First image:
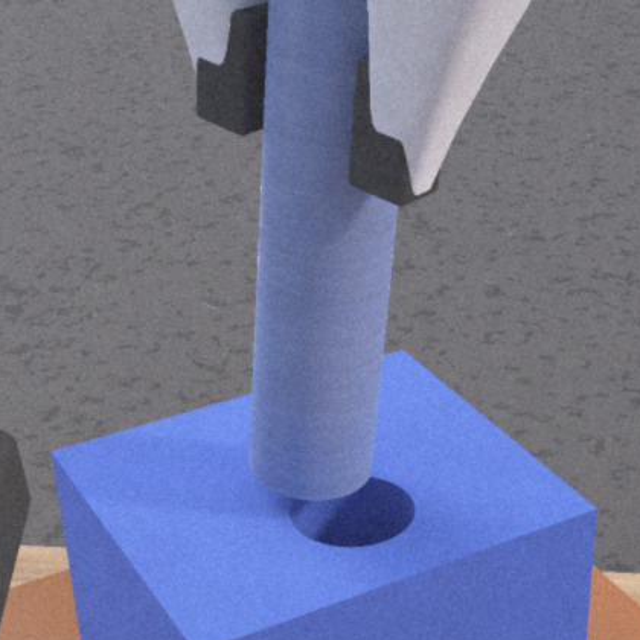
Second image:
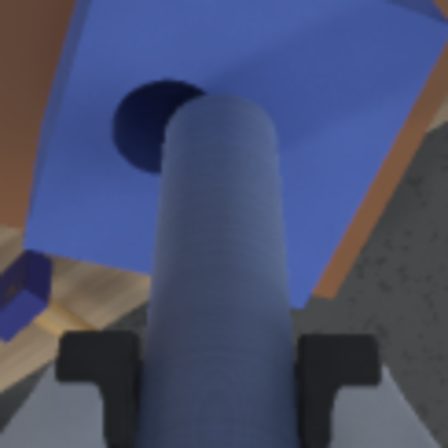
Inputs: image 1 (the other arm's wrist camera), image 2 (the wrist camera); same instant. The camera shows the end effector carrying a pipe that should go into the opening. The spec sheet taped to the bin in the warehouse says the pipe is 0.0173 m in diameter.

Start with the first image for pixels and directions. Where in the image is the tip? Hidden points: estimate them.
[310, 463]
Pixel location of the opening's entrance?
[352, 510]
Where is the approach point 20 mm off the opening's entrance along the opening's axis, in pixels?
[348, 385]
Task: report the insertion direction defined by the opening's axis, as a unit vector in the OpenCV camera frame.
[0.02, 0.84, 0.54]
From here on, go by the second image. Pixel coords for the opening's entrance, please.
[166, 128]
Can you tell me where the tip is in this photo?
[220, 141]
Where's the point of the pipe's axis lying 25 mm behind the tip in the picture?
[219, 245]
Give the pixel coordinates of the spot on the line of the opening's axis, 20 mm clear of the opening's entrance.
[172, 199]
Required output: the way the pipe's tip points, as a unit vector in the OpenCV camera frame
[0.03, -0.73, 0.69]
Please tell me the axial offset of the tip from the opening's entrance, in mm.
4.1
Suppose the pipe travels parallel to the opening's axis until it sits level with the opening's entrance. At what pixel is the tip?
[218, 128]
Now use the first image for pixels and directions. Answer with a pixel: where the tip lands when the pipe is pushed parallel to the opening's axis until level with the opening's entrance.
[311, 487]
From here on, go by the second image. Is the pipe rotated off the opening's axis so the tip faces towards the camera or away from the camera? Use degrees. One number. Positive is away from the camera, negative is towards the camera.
-1.8
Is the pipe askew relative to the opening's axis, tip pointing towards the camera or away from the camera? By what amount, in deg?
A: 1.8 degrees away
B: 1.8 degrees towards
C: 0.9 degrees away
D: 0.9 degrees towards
B
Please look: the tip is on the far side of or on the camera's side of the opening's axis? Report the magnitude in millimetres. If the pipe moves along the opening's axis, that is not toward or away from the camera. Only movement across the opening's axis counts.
1.2 mm to the far side
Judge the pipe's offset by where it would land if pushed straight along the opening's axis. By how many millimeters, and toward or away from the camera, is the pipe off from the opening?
1.2 mm away from the camera.
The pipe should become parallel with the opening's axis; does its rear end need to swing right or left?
right
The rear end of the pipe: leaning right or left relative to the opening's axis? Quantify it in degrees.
5.6 degrees left
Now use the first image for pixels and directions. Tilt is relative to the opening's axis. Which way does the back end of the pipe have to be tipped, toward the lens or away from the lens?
Away from the lens
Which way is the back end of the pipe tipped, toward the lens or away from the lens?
Toward the lens
